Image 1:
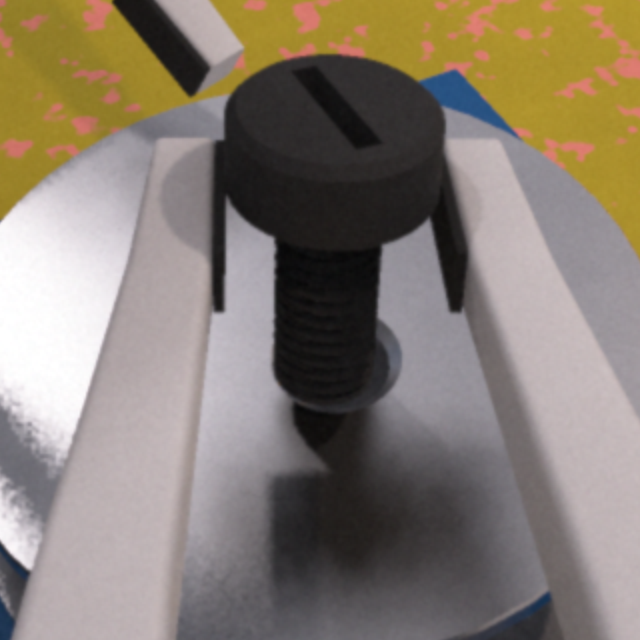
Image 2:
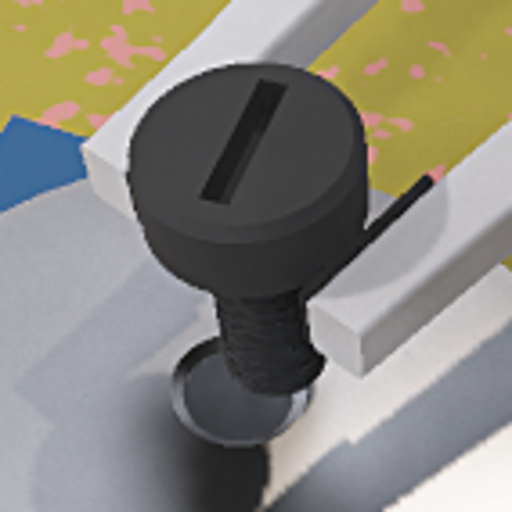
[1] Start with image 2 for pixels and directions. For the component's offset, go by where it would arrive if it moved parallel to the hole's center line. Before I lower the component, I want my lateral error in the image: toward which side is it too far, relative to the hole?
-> The right.
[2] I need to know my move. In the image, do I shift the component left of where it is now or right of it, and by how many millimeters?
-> Left of it, 5.6 mm
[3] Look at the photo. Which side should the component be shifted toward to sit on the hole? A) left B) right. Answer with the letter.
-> A
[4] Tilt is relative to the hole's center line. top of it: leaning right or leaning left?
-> left
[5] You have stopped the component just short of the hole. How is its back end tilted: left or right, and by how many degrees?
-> Left, 8°
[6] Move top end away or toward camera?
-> away
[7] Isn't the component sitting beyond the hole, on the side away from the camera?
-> Yes
